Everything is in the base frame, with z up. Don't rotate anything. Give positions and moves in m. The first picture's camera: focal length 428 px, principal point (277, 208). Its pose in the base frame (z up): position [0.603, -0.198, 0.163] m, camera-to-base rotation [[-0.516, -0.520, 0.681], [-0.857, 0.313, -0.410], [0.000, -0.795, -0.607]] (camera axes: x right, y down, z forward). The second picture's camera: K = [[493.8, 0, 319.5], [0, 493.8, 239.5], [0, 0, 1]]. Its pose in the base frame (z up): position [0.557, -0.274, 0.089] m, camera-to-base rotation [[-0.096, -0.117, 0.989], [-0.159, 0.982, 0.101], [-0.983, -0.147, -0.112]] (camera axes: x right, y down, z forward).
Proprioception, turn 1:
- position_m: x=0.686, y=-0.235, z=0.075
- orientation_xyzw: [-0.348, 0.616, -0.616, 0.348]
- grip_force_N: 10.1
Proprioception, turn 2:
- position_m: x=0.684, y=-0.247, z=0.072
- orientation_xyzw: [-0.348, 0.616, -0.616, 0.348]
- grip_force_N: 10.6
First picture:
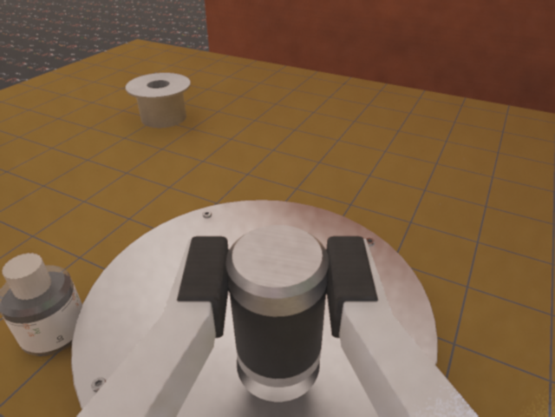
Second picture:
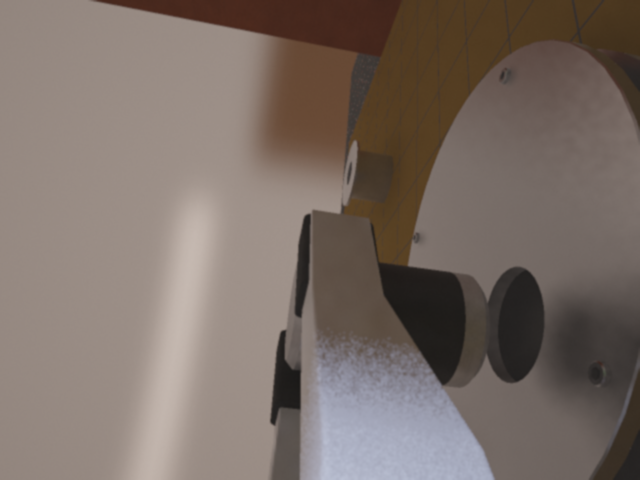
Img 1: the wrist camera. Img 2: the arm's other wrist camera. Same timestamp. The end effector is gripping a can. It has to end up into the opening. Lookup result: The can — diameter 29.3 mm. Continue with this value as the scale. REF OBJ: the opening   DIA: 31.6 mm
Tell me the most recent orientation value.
[-0.348, 0.616, -0.616, 0.348]
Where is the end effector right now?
x=0.684, y=-0.247, z=0.072
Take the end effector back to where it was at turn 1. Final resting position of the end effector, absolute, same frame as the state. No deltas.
x=0.686, y=-0.235, z=0.075
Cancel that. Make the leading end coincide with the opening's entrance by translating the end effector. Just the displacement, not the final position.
x=0.004, y=-0.002, z=-0.014
